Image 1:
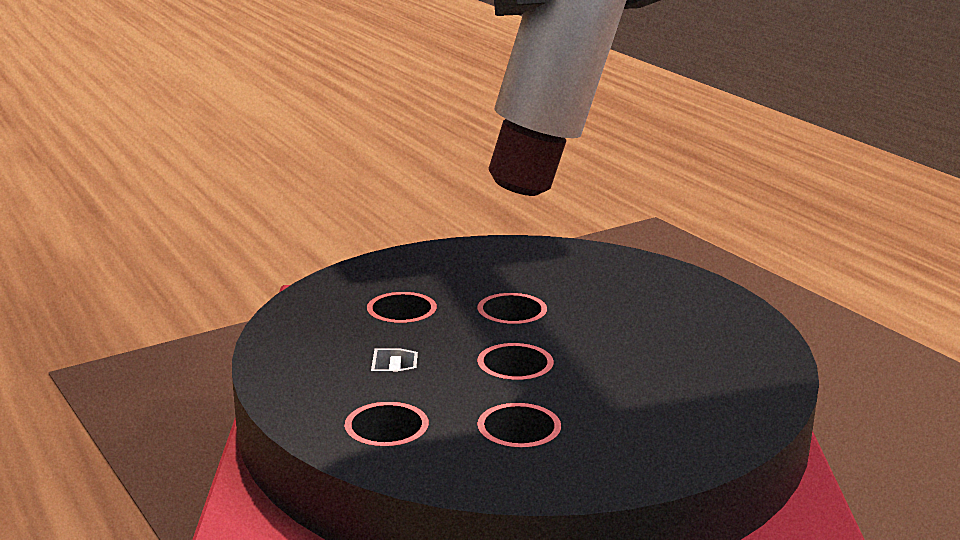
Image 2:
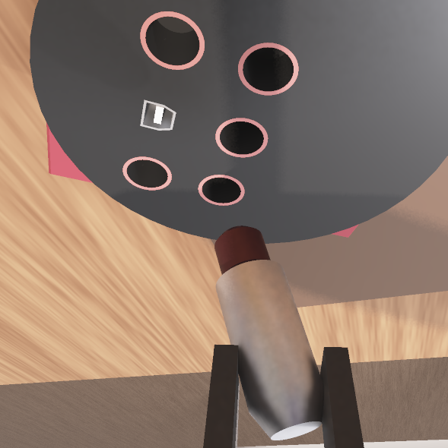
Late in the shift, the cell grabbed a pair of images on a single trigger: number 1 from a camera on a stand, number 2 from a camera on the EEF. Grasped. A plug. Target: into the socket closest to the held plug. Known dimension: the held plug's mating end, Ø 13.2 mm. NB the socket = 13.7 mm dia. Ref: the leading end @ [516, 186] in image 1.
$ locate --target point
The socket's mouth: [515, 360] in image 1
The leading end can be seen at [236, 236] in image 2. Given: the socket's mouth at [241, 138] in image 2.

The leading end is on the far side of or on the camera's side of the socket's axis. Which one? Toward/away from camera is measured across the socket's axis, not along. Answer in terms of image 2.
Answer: camera's side

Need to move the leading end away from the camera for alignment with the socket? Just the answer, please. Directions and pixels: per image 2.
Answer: yes

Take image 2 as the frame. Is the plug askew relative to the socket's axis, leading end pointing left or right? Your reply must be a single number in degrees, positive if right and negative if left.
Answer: -16

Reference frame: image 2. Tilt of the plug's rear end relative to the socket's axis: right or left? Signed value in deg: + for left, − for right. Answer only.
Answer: -16
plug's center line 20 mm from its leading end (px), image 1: [546, 92]
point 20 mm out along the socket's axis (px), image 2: [239, 188]
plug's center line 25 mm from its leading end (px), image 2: [261, 317]
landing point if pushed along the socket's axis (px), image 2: [241, 133]
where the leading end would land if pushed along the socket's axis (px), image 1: [512, 356]
